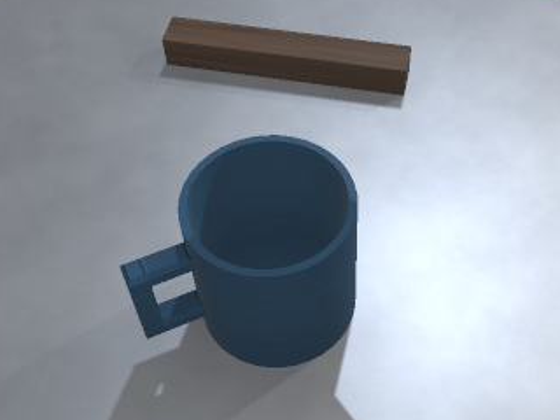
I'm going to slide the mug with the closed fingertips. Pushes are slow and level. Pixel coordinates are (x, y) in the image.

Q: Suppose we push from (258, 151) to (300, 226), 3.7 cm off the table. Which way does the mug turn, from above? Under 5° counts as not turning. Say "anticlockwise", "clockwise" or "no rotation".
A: clockwise
